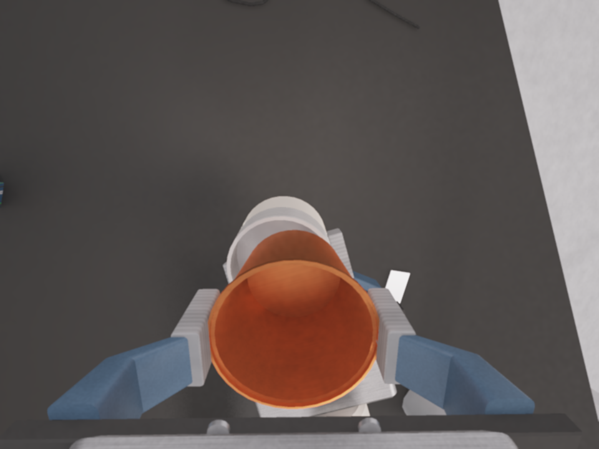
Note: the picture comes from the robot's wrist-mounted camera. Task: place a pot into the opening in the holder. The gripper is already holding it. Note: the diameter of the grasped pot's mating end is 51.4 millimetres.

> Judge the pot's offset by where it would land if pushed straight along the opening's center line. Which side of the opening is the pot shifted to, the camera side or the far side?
The camera side, 2 mm.

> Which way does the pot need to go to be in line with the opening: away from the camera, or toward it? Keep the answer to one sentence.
It needs to go away from the camera.

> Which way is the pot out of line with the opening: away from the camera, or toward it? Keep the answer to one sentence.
It is out of line toward the camera.

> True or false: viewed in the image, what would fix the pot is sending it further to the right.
False

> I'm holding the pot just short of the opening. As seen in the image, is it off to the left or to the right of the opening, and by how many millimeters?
To the right, 7 mm

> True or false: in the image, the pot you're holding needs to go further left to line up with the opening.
True
